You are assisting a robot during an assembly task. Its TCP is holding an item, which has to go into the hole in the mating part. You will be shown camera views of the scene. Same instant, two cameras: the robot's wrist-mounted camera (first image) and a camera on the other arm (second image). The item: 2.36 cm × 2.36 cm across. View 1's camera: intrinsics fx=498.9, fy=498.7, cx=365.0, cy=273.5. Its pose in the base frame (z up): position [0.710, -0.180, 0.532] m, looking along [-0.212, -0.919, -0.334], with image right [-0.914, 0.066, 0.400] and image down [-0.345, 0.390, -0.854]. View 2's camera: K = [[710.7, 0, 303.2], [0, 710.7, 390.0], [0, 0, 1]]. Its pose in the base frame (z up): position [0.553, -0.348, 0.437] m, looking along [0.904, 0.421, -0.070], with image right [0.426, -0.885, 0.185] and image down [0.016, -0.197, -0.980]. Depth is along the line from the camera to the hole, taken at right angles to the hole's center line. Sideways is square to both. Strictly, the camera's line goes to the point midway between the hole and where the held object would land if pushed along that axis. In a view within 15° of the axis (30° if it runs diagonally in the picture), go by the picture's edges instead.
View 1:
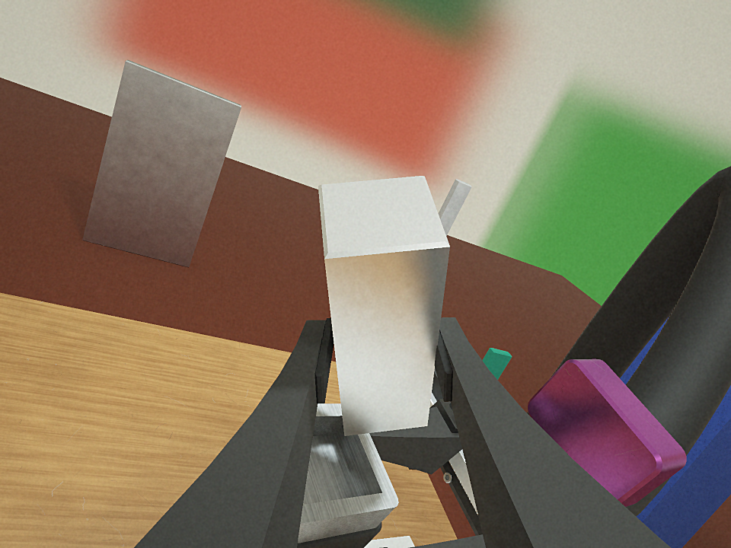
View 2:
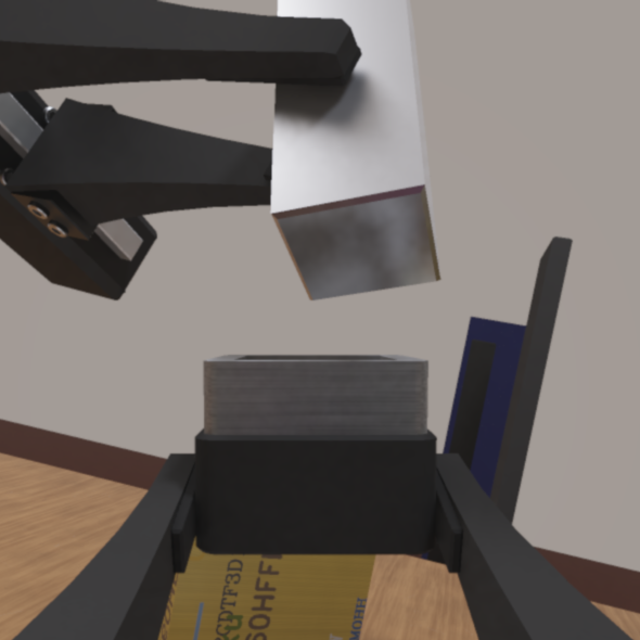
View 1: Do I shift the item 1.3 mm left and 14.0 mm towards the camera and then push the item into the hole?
Not yet. Swing the item's tail end 19.4° right and 26.9° away from the camera, pivoting on its tip. Twist it 15.3° counterclockwise, as seen from its tail end. Then make that move, and push it straight in.
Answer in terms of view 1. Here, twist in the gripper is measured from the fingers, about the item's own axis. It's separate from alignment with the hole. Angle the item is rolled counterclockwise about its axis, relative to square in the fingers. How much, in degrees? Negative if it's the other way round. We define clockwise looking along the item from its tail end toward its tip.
+6.4
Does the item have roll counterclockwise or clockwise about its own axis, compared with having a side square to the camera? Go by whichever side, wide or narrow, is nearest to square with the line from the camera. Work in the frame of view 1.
counterclockwise
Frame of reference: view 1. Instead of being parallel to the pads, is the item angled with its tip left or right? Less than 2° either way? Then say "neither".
neither
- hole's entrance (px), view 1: (328, 454)
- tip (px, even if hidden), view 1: (380, 396)
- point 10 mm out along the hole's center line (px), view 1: (344, 434)
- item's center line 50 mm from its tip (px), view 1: (379, 279)
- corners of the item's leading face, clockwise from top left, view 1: (340, 369), (410, 361), (423, 425), (347, 434)
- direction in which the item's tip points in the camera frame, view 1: [0.02, 0.71, 0.70]
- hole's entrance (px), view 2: (314, 357)
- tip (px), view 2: (361, 252)
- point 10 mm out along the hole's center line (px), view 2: (314, 302)
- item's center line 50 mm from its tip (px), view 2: (352, 52)
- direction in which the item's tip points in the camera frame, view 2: [-0.01, 0.88, -0.47]
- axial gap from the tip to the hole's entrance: 17.6 mm
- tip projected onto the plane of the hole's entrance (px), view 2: (360, 359)
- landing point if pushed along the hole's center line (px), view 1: (352, 431)
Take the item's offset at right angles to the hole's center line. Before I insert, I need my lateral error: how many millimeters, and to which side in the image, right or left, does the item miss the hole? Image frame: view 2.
8.0 mm, right
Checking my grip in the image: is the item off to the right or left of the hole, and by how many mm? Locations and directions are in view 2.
Right, 8.0 mm
